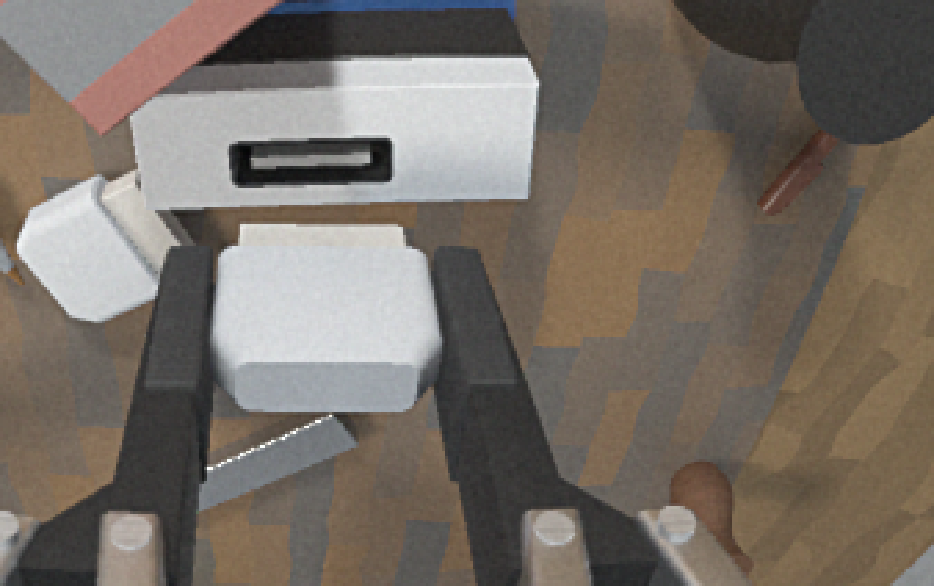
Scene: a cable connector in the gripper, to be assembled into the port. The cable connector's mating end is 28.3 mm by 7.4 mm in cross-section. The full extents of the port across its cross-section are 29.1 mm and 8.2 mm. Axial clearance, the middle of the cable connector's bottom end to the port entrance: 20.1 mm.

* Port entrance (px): (311, 162)
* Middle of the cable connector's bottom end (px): (321, 241)
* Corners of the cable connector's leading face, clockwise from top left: (240, 223), (403, 225), (400, 259), (241, 258)
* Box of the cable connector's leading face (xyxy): [240, 223, 403, 259]
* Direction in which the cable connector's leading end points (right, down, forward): [0.02, -0.61, 0.79]
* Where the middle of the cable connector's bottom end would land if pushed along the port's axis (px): (320, 181)
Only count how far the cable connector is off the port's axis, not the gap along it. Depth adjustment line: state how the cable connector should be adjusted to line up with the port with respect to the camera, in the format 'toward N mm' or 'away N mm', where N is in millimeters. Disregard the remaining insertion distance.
toward 4.2 mm
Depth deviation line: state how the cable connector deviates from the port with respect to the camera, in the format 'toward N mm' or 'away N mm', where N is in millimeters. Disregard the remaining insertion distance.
away 4.2 mm
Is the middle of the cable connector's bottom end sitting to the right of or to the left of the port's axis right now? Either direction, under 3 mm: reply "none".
none
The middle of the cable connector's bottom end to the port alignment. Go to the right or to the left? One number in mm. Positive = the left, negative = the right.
1.6
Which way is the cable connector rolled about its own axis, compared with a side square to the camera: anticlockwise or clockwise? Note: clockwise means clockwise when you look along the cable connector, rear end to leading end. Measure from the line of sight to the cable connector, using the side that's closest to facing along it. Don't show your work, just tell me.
Clockwise
